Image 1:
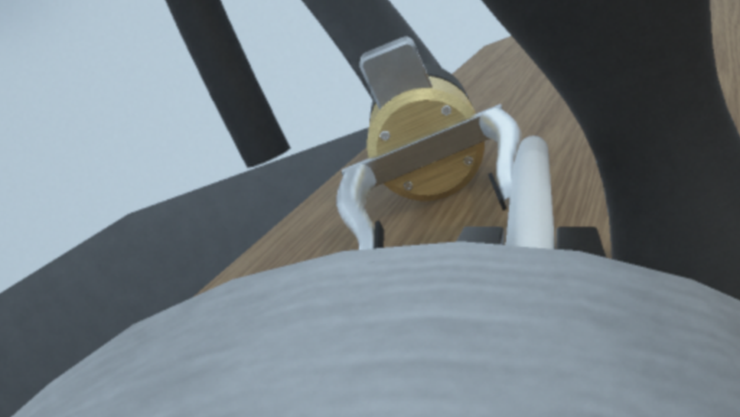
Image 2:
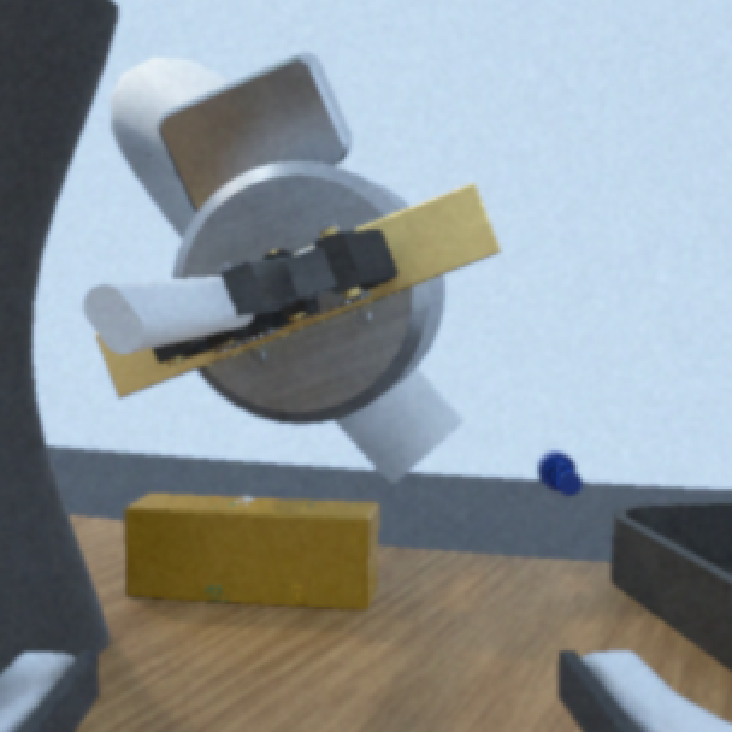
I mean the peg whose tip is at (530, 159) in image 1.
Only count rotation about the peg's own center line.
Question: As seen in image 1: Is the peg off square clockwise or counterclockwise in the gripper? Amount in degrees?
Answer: 17.5° clockwise
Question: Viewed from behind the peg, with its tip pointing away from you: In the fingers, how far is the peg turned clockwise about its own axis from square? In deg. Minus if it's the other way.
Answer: 17.5
